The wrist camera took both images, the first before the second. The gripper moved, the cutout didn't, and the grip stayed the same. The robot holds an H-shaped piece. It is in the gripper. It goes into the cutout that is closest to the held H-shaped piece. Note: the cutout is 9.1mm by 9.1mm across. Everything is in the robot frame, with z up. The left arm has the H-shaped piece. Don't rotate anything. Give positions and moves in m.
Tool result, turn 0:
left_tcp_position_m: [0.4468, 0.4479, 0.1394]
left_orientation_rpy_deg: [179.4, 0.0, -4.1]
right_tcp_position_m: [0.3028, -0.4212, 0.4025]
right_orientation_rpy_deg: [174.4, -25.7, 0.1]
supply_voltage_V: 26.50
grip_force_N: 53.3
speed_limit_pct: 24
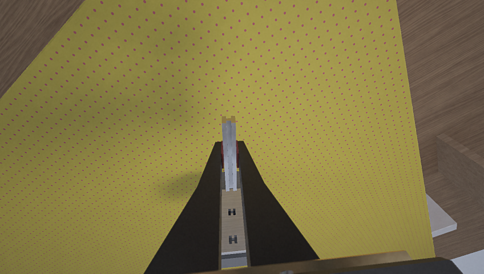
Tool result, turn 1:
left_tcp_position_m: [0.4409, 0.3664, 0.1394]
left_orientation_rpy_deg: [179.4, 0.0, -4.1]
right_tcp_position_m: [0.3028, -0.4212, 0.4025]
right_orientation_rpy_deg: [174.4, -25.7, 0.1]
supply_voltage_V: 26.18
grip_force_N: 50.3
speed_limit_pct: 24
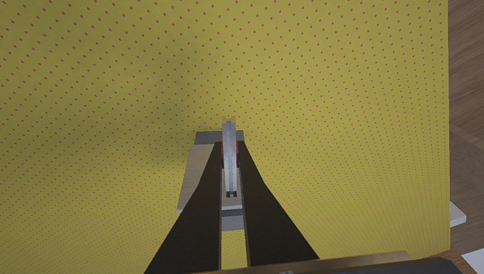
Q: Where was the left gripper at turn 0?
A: [0.4468, 0.4479, 0.1394]
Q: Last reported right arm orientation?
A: [174.4, -25.7, 0.1]
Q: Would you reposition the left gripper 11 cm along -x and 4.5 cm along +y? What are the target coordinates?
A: [0.3309, 0.4114, 0.1394]
